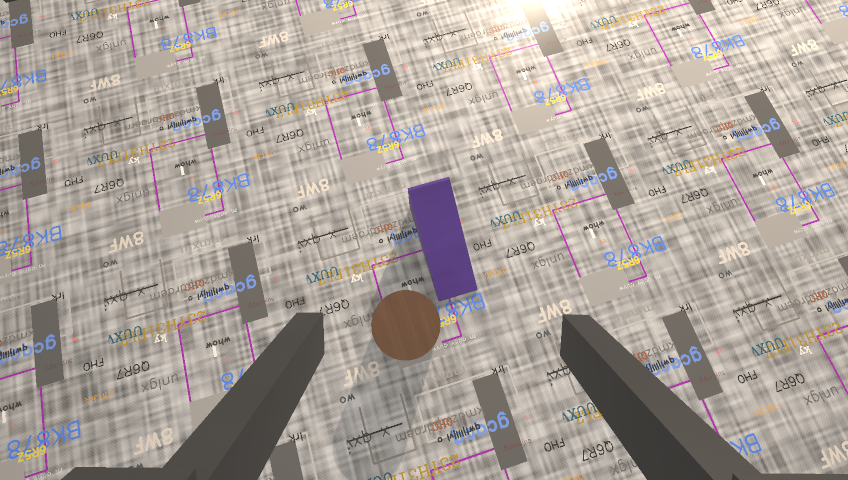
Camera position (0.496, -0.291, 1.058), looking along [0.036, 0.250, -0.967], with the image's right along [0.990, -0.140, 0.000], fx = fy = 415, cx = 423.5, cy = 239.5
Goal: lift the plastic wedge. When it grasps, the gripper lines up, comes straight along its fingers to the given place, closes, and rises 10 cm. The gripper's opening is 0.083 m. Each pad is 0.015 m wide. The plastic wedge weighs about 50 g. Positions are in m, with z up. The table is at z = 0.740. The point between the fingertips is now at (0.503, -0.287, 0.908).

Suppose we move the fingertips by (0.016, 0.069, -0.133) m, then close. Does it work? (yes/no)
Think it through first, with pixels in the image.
Open fingertips: (382, 236) and (500, 237)
Their height above the table: 0.036 m
Way in: clear.
Between the pads: nothing. They close 0.010 m short of it.
Answer: no

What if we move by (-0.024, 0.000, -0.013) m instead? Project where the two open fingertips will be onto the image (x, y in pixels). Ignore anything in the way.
(268, 342) and (487, 344)

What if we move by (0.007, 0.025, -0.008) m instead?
(343, 264) and (558, 265)

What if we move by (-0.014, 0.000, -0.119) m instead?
(346, 342) and (478, 343)

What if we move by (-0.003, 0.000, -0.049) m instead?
(342, 337) and (521, 339)

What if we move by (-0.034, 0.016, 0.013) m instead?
(206, 295) and (459, 297)

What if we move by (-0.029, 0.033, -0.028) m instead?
(266, 266) and (458, 268)

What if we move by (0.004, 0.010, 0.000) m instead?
(333, 302) and (565, 304)

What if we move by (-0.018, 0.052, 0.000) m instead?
(266, 201) and (483, 202)
